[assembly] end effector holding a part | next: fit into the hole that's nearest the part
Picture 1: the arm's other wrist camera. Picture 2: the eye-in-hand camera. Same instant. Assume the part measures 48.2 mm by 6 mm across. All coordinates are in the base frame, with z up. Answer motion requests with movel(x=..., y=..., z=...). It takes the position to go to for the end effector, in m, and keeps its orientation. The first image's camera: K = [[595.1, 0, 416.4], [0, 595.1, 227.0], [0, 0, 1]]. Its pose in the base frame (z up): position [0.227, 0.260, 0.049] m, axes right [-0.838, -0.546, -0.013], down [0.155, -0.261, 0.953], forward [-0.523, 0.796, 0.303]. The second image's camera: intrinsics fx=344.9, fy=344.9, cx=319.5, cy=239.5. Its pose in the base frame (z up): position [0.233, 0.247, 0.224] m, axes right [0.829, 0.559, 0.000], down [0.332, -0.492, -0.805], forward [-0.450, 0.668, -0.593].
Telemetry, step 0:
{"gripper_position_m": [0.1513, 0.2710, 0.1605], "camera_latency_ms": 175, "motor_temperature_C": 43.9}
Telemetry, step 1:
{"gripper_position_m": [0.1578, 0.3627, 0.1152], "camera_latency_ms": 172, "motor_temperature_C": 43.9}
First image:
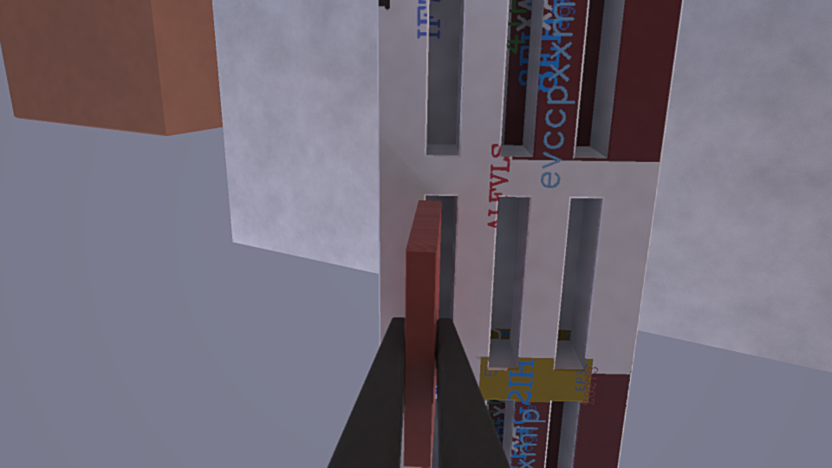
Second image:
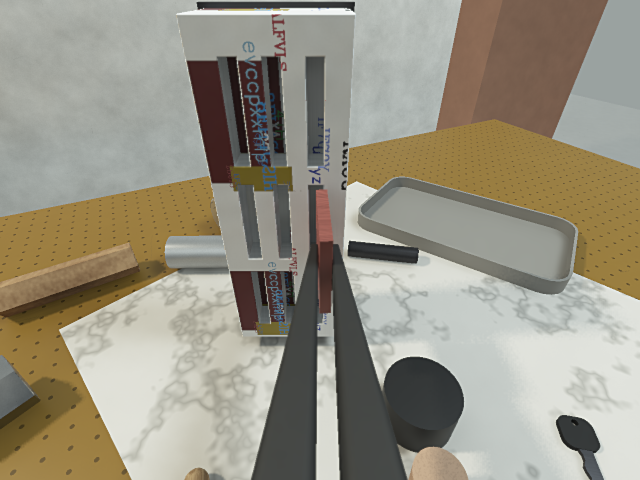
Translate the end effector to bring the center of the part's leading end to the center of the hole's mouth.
movel(x=0.1547, y=0.3620, z=0.1153)

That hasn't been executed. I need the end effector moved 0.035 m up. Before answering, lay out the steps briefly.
Now at [0.1578, 0.3627, 0.1152]
Move by [0.0000, 0.0000, 0.0350]
x: 0.1578 + 0.0000 = 0.1578
y: 0.3627 + 0.0000 = 0.3627
z: 0.1152 + 0.0350 = 0.1502
Answer: movel(x=0.1578, y=0.3627, z=0.1502)
